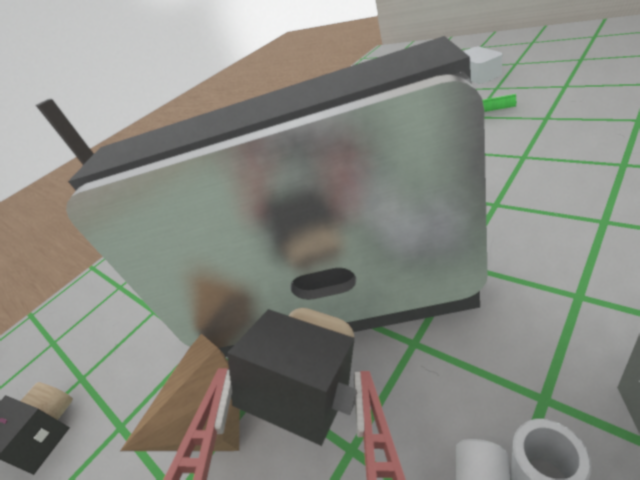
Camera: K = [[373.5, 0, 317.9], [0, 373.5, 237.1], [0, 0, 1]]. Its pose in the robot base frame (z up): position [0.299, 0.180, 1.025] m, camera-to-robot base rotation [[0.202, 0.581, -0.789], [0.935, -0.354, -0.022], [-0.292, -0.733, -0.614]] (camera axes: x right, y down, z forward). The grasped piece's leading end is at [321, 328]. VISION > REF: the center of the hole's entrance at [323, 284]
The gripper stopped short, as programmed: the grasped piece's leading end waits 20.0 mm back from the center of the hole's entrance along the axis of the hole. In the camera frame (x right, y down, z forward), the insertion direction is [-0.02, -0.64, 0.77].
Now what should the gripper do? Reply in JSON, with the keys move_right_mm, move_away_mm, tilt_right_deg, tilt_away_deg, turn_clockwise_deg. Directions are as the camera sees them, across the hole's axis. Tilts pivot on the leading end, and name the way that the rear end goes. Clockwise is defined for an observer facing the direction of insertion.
{"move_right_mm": 1.0, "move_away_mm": -3.8, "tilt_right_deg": 24, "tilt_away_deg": 15, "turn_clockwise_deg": -17}

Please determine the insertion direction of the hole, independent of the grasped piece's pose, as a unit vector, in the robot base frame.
[-0.98, 0.20, 0.00]

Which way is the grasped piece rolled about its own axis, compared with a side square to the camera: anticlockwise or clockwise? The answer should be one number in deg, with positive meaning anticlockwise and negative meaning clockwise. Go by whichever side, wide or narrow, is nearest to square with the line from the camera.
+22.6

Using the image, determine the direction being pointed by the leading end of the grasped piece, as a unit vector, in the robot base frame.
[-0.80, 0.50, -0.33]

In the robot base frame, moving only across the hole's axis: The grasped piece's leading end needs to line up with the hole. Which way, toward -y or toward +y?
+y
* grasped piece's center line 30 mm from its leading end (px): [285, 382]
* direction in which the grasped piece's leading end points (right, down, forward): [0.41, -0.40, 0.82]
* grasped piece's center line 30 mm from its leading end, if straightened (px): [324, 402]
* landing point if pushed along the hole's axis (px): [320, 290]
